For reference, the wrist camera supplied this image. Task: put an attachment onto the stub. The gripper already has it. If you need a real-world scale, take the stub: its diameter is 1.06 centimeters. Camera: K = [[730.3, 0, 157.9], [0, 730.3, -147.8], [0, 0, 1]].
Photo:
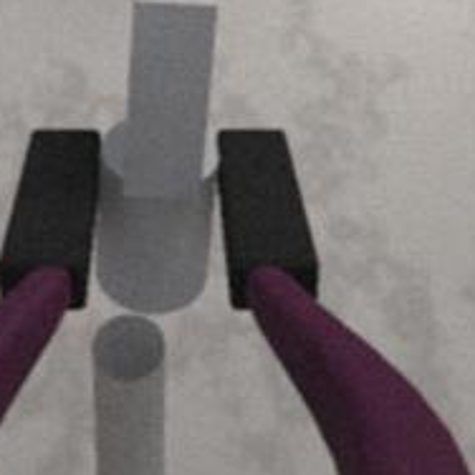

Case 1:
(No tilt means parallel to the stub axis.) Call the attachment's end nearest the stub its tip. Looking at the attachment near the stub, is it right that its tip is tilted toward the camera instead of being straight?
Yes

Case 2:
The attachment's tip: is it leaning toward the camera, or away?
toward

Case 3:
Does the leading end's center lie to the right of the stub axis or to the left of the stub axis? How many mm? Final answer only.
Right, 3.3 mm

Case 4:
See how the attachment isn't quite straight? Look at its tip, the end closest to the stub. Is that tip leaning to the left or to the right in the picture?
Left

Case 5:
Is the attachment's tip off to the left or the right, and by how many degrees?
The left, 4°
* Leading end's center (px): (150, 268)
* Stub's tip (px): (128, 346)
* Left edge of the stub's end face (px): (92, 347)
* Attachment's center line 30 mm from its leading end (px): (165, 74)
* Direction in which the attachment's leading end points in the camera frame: [-0.07, 0.97, 0.22]
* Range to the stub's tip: 12.8 cm
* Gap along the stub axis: 13.8 mm
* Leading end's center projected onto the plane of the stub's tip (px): (151, 345)
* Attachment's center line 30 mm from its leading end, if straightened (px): (150, 80)
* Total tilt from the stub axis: 5 degrees
